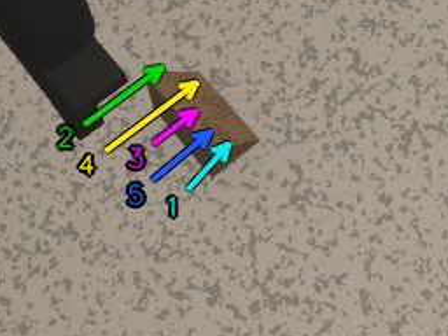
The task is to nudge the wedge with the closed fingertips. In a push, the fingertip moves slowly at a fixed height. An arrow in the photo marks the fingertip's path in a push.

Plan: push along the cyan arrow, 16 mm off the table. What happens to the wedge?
It slides, and turns counterclockwise by about 35° (seen from above).
